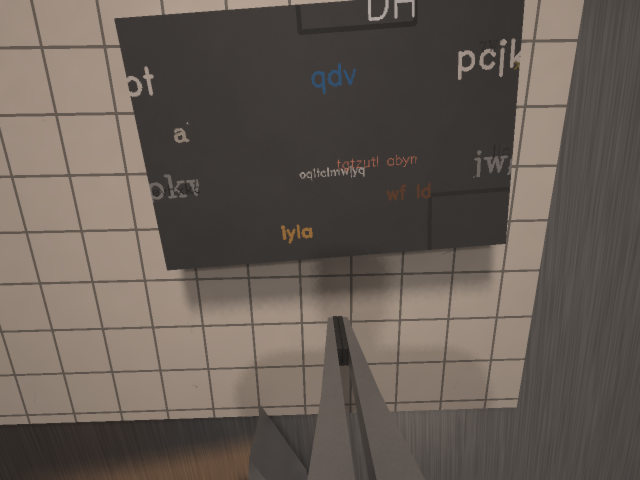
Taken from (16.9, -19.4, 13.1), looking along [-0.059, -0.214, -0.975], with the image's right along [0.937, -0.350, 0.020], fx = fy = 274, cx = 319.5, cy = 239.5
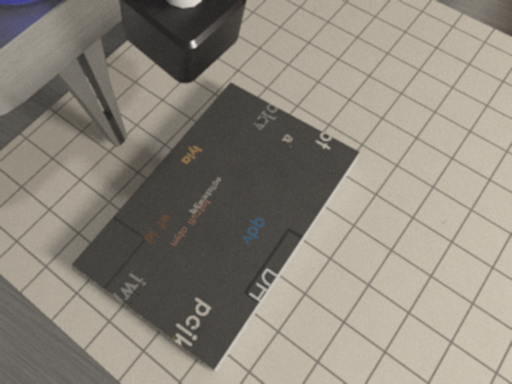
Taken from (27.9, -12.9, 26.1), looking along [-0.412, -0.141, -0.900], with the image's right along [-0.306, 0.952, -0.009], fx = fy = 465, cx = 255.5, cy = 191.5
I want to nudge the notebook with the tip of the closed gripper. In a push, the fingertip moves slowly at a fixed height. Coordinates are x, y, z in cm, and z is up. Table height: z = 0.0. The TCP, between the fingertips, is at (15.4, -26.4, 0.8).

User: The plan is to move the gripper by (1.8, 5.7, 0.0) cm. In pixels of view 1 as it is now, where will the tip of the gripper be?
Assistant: (332, 202)

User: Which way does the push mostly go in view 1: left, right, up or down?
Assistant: up

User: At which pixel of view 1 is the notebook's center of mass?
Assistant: (328, 144)

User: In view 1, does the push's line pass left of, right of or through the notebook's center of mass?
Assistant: Through it

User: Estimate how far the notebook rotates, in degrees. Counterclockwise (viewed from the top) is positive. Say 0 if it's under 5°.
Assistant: 0
